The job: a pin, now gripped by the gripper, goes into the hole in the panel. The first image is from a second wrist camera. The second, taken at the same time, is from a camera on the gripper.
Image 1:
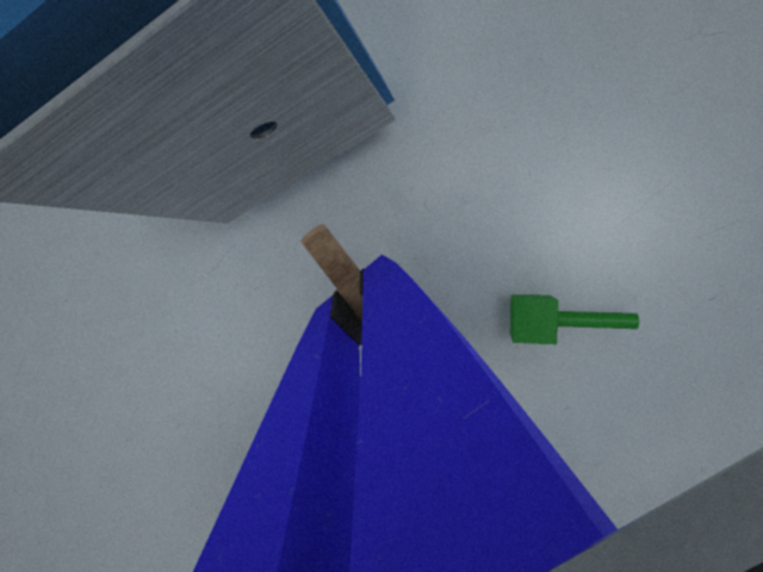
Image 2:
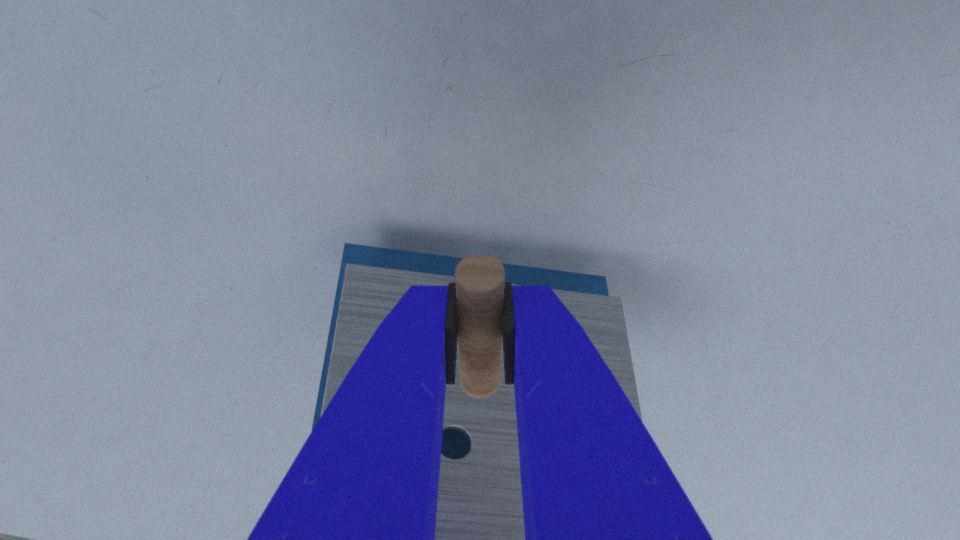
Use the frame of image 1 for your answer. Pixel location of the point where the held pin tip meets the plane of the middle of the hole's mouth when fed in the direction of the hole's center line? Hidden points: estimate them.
[258, 128]
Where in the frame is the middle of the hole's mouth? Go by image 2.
[454, 441]
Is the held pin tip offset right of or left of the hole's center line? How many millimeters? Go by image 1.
0.9 mm left
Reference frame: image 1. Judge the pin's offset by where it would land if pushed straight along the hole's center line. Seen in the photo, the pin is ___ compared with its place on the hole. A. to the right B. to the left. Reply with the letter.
B
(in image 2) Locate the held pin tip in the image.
[480, 380]
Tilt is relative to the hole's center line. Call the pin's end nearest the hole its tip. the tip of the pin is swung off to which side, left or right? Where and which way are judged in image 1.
left
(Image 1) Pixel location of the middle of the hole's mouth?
[264, 131]
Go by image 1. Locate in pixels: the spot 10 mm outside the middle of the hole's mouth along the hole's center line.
[280, 162]
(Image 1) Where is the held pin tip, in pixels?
[312, 233]
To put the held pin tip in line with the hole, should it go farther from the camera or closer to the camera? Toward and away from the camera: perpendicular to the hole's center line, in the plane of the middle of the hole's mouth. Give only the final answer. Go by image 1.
farther
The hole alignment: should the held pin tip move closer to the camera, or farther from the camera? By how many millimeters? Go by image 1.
3.1 mm farther
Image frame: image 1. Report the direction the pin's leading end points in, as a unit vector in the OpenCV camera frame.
[-0.61, -0.79, 0.07]
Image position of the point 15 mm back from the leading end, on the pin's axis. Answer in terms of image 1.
[346, 277]
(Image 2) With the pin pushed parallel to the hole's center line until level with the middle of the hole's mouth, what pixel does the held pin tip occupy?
[453, 454]
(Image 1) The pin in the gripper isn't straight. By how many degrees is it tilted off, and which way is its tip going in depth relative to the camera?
4°, tip away from the camera
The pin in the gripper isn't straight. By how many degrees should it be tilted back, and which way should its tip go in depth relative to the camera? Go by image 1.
4°, tip toward the camera
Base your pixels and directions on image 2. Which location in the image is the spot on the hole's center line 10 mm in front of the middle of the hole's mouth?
[461, 421]
